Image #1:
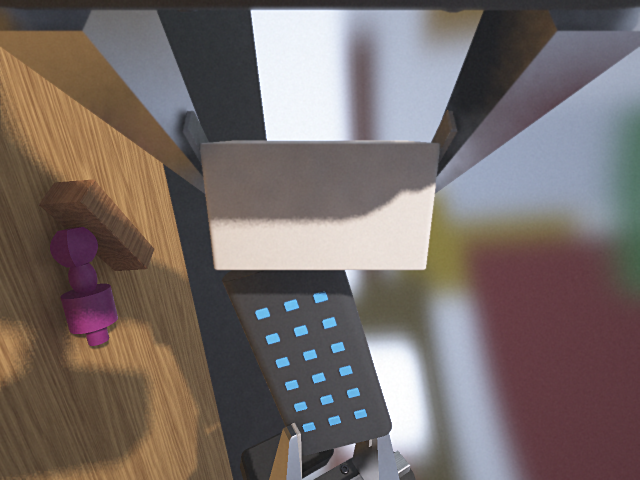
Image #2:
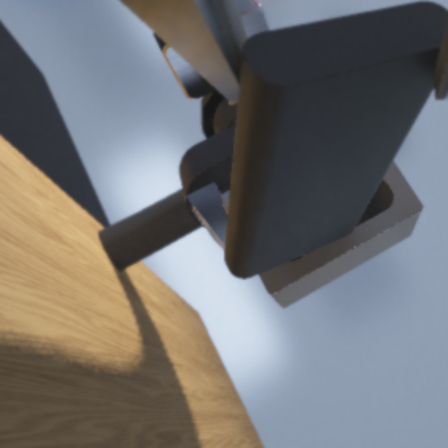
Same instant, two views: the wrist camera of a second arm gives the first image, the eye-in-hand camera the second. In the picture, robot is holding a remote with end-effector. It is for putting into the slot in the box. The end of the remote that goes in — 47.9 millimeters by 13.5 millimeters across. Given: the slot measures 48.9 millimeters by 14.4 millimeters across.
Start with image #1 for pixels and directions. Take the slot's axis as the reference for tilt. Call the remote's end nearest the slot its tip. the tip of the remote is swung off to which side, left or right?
left
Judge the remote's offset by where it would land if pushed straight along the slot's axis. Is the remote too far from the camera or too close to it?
Too far from the camera, by 3.5 mm.
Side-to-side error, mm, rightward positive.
-17.0 mm
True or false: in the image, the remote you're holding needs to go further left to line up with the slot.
False
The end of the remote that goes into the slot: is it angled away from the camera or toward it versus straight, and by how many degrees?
Away from the camera, 3°
